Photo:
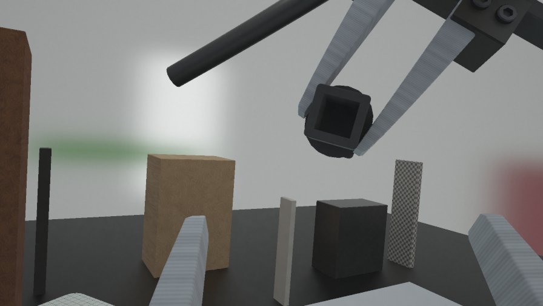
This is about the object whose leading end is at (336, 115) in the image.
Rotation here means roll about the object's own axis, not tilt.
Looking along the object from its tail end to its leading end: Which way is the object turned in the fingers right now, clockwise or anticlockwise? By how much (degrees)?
clockwise, 19°

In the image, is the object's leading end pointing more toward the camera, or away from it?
toward

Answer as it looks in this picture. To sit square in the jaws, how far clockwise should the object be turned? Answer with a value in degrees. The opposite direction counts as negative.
19

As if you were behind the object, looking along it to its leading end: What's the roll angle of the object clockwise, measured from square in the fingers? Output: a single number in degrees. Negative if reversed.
19

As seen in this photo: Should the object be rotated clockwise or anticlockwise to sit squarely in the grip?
clockwise
